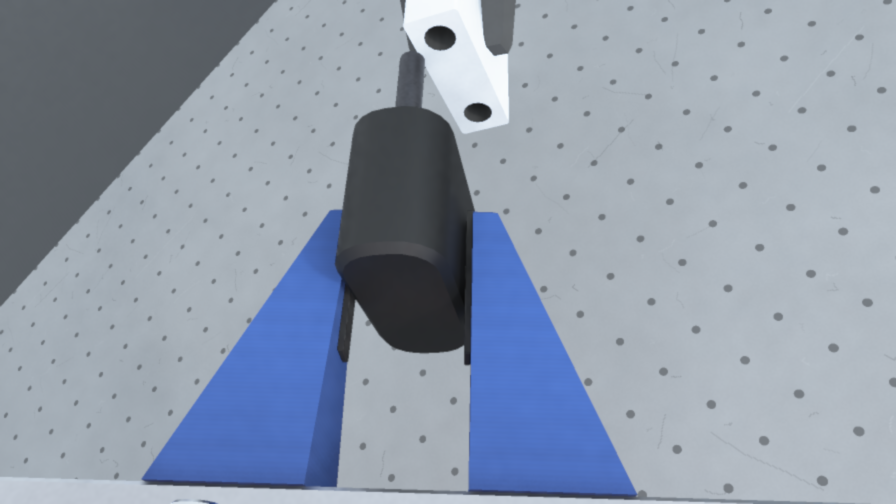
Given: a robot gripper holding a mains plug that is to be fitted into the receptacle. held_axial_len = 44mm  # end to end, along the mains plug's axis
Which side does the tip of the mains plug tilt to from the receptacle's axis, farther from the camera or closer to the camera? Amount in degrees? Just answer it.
0°
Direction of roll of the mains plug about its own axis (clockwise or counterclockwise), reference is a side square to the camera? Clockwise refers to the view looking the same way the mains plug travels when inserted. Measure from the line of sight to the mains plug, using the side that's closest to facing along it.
counterclockwise
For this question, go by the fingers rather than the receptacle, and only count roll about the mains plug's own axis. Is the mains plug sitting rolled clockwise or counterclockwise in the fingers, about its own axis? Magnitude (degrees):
10° counterclockwise
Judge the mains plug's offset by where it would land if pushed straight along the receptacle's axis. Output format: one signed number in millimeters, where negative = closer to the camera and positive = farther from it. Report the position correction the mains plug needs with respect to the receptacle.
-5.2
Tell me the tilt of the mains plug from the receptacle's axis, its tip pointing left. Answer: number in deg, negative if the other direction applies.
0
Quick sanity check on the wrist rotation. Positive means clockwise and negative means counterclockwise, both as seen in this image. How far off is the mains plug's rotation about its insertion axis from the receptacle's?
11°
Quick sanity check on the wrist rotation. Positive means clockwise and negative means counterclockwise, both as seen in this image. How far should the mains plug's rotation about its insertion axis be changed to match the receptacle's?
-11°
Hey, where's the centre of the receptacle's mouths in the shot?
(460, 77)
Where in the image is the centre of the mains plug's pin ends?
(424, 97)
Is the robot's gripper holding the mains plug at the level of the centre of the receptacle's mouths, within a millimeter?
yes
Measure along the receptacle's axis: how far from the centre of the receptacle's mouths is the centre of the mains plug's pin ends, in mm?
0.2 mm
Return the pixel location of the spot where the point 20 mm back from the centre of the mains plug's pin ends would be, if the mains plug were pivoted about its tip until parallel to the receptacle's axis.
(418, 184)
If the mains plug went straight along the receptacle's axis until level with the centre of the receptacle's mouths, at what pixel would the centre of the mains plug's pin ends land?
(424, 96)
